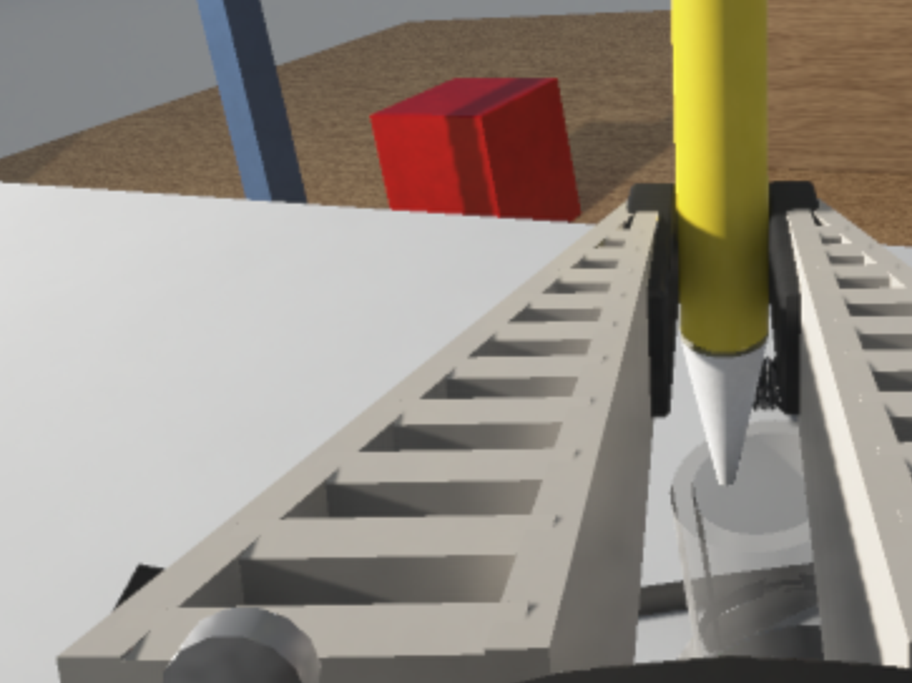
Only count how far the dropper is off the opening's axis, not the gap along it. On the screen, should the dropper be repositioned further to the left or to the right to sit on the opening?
It should be repositioned further to the right.
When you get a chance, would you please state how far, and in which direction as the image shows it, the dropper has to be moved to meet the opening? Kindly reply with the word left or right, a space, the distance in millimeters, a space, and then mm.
right 5 mm
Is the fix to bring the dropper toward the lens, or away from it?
Toward the lens, 1 mm.
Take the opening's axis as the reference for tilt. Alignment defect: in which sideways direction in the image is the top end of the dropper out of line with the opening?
Right
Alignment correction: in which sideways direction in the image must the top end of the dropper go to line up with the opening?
Left
